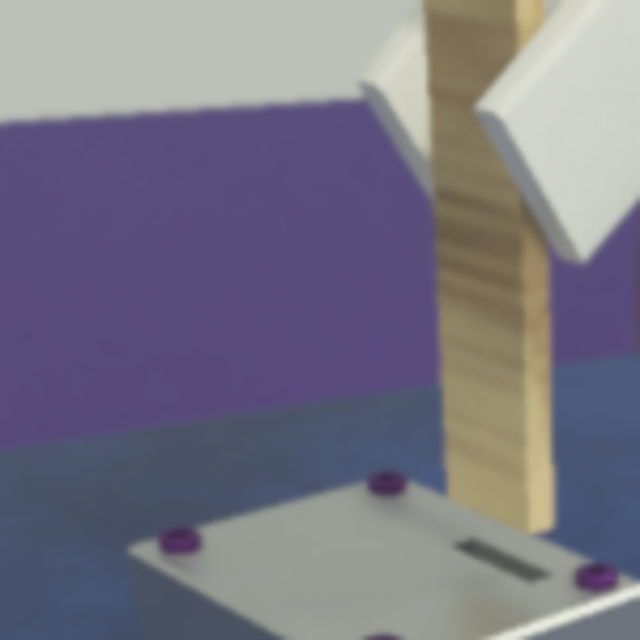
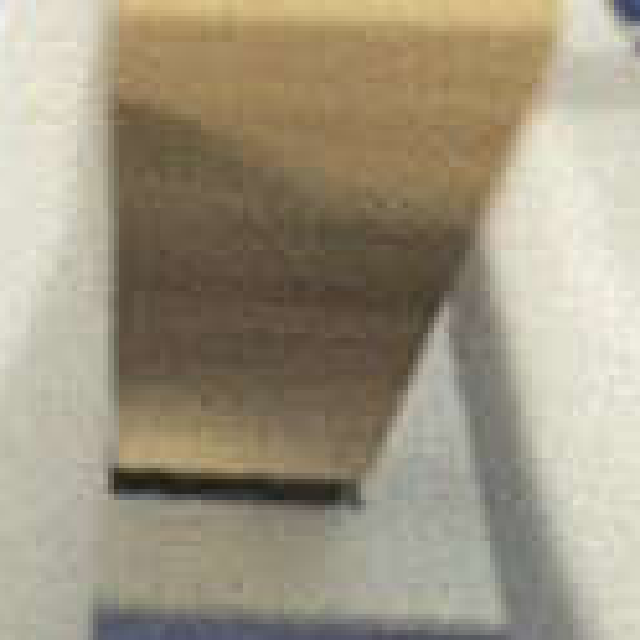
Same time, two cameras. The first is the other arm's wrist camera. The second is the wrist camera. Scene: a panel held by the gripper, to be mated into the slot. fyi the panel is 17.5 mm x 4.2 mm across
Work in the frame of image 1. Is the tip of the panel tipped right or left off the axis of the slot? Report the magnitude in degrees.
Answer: 0 degrees
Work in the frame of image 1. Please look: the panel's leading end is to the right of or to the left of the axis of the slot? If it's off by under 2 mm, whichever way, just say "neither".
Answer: neither
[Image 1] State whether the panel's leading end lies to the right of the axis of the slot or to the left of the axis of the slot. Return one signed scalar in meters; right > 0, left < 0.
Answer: 0.0000
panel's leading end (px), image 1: (499, 514)
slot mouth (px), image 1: (501, 560)
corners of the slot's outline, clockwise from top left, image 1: (448, 545), (473, 537), (555, 574), (529, 583)
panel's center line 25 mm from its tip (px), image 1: (493, 328)
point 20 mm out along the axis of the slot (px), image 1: (496, 418)
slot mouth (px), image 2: (235, 468)
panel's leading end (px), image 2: (240, 442)
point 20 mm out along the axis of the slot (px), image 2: (250, 384)
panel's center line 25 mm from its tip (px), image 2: (263, 325)
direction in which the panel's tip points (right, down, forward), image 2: [0.03, 0.49, 0.87]
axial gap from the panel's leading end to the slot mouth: 0.0066 m
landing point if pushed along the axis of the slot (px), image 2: (235, 468)
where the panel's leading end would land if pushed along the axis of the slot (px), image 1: (501, 560)
